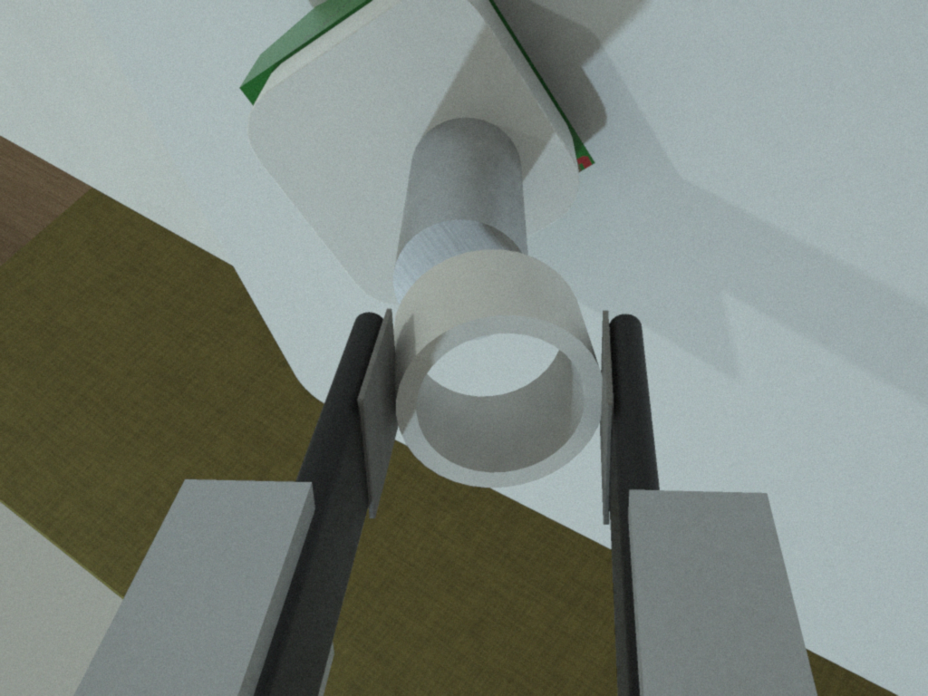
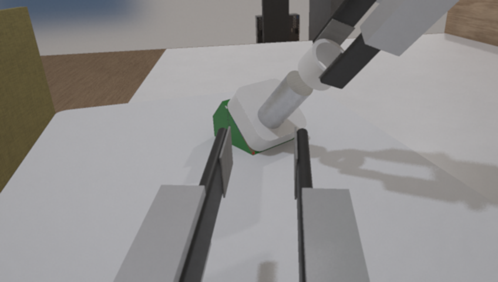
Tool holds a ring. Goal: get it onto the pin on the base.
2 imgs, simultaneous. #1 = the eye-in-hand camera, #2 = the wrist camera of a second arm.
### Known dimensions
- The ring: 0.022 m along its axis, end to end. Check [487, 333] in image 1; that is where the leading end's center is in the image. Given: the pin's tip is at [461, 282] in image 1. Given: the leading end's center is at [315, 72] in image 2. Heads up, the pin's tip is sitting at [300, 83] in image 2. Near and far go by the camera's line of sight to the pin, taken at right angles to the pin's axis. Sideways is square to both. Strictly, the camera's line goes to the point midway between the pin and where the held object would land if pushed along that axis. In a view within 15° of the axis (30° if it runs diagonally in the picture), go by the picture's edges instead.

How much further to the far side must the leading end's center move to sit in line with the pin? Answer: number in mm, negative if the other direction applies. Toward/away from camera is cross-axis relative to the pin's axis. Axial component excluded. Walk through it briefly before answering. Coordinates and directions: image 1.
Image 1: leading end at [487, 333], pin at [461, 282]
Image 2: leading end at [315, 72], pin at [300, 83]
Let g be the gap along the axis, d the offset away from image 1's camera, and s the offset to the right in image 1
s ≈ 4.9 mm
In image 1 it looks 8.5 mm out along the axis: 0.46 g + 0.89 d - 0.02 s = 8.5
In image 2 it looks 13.9 mm out along the axis: 0.76 g - 0.36 d - 0.55 s = 13.9
Solving: g = 21.2 mm, d = -1.3 mm
So: 1.3

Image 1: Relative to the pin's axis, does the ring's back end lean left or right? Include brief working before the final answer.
Leading end at [487, 333]
20 mm back along its center line: [499, 400]
If it were straight, that would be at [487, 397]
The difference has a component of 12.1 px right
At about 6.43 px/mm, that's 12.1 / 6.43 = 1.9 mm
Its back end leans asin(1.9 / 20) = 5° that way, so its leading end points left
So: Right
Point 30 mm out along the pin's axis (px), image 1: [457, 366]
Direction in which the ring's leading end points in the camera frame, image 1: [-0.07, -0.53, 0.84]
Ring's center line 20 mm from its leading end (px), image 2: [329, 58]
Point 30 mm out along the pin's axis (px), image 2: [320, 60]
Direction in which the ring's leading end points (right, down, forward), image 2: [-0.38, 0.38, 0.85]
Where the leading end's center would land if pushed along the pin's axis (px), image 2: [301, 88]
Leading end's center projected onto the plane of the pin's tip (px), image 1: [487, 276]

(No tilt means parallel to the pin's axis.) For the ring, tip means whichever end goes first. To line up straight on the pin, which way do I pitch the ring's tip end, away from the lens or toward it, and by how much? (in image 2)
Toward the lens, 5°
